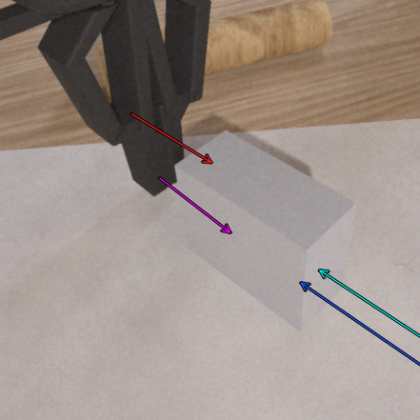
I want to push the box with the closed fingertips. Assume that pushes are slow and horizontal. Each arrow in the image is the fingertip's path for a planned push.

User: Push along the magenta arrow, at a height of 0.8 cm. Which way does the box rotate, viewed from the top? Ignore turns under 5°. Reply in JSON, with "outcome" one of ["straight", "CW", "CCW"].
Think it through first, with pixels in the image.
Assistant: The push goes from [159, 177] to [230, 232].
In the image, it goes mostly right.
The center of mass is at [262, 228]. Projected to the push's height, it's at [262, 255].
The push's line passes through the center of mass.
Pushing right, through the center of mass, slides it with almost no turn.
Answer: {"outcome": "straight"}
